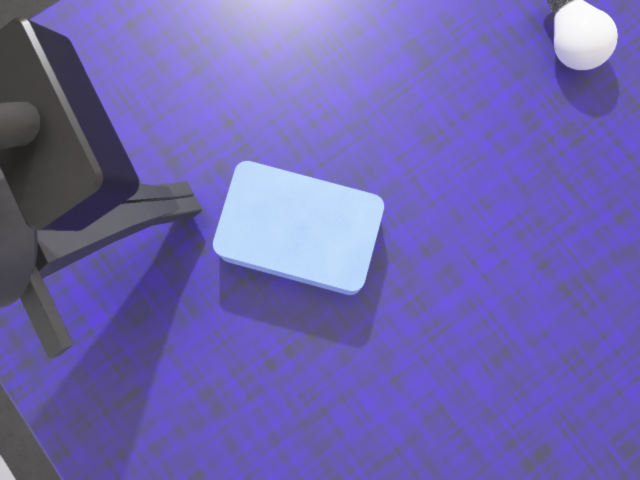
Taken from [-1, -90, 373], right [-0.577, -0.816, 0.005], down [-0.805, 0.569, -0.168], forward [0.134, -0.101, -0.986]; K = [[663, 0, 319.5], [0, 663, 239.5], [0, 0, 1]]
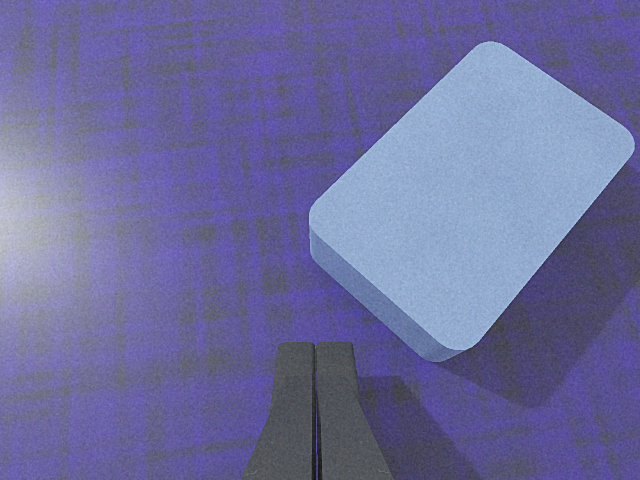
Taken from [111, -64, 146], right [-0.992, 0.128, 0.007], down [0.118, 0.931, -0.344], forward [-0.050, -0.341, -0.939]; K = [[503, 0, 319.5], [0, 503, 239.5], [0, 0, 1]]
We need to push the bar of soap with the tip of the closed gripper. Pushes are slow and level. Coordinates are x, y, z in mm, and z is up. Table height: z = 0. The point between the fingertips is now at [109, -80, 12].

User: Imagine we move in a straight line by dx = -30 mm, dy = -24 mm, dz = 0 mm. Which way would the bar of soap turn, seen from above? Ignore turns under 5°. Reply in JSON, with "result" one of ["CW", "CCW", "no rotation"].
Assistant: {"result": "no rotation"}
